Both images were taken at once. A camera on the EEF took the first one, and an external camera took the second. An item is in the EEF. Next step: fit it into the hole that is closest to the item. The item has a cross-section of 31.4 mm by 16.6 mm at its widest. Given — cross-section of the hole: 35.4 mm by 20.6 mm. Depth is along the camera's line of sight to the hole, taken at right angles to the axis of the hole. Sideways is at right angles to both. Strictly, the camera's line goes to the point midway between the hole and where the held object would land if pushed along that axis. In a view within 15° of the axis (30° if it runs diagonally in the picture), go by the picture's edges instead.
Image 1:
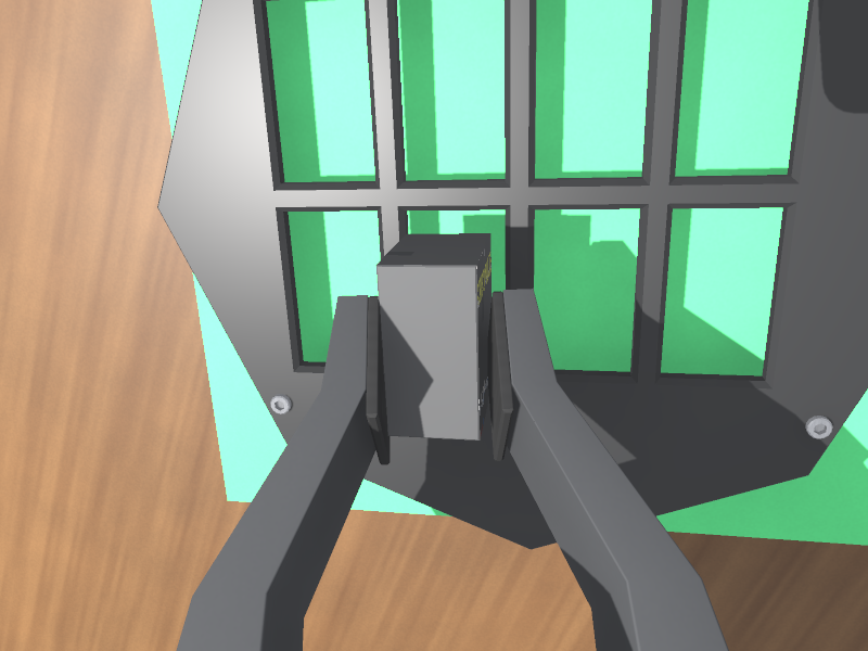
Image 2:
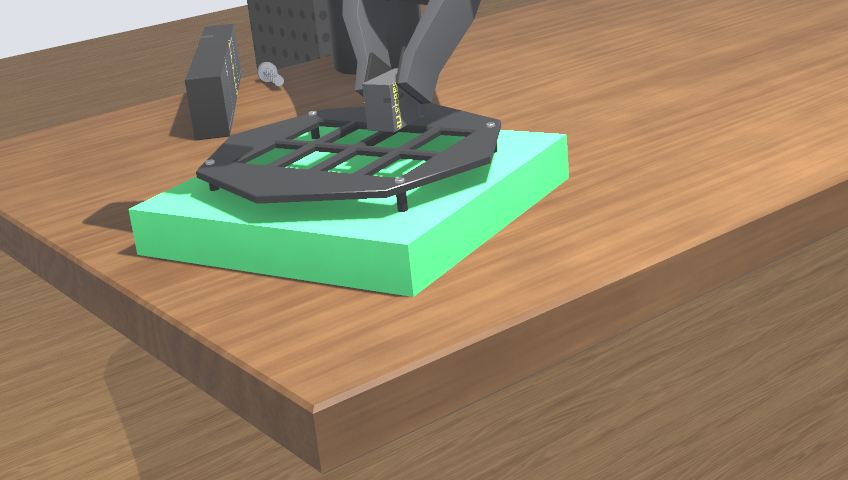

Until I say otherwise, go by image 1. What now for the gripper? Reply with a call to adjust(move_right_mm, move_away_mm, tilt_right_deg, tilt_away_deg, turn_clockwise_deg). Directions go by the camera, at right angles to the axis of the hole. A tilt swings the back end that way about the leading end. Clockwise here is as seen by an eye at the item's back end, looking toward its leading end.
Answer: adjust(-0.4, -1.0, 0, 0, 0)
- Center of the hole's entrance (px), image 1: (455, 295)
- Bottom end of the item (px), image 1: (450, 309)
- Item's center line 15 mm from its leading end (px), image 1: (438, 335)
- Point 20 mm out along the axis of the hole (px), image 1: (440, 326)
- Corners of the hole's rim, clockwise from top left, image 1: (403, 211), (504, 211), (505, 374), (411, 371)
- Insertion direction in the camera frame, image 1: [0.17, -0.33, 0.93]
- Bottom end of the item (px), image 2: (396, 122)
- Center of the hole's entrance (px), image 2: (397, 135)
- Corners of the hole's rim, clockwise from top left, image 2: (362, 144), (398, 125), (430, 127), (396, 147)
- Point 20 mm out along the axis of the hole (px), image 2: (393, 99)
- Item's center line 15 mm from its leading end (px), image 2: (393, 95)
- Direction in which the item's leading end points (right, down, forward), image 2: [0.10, 0.93, 0.36]
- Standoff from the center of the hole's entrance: 6.8 mm
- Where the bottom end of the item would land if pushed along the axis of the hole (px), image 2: (398, 135)
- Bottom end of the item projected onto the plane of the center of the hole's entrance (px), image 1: (455, 300)
